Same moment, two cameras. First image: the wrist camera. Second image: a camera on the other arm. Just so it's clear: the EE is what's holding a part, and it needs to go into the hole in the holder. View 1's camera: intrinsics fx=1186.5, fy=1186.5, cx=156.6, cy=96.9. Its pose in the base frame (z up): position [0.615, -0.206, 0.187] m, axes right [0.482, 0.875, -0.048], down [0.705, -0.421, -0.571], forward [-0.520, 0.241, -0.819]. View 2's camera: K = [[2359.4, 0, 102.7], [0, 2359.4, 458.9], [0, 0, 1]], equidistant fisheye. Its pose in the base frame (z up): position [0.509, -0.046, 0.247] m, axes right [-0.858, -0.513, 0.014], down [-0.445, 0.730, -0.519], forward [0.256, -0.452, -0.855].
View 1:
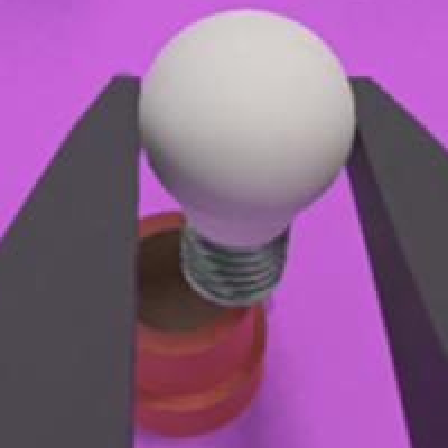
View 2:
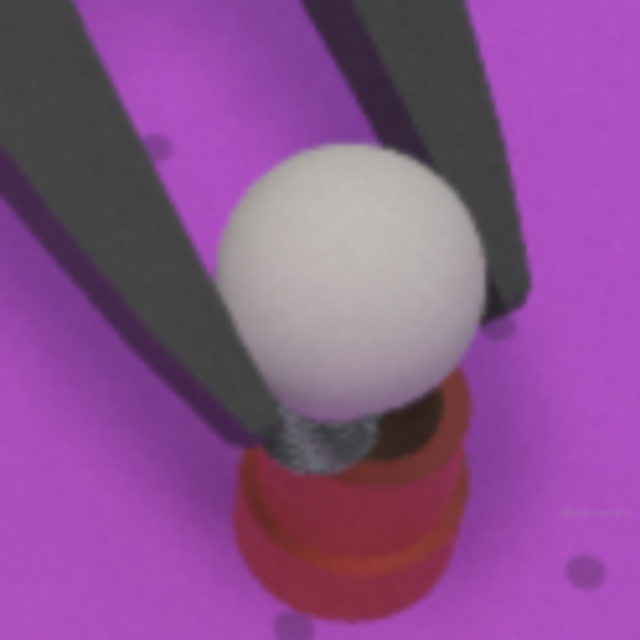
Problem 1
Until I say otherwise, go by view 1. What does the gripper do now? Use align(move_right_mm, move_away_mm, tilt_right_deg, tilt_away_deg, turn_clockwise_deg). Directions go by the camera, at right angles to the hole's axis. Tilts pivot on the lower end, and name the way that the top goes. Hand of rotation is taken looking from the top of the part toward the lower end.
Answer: align(-7.8, -0.4, -3, -7, 0)
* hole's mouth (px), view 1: (175, 279)
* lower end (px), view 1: (233, 263)
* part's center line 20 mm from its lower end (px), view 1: (241, 170)
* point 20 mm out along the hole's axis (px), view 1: (169, 206)
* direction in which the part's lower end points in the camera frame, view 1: [0.00, 0.67, 0.74]
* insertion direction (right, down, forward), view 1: [0.05, 0.57, 0.82]
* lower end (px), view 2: (313, 416)
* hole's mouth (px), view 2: (370, 399)
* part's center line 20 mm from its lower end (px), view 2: (337, 327)
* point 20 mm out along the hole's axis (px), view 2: (392, 288)
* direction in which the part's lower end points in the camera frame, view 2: [-0.03, 0.40, 0.91]
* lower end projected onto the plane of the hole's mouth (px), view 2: (310, 433)
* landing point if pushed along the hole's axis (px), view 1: (233, 275)
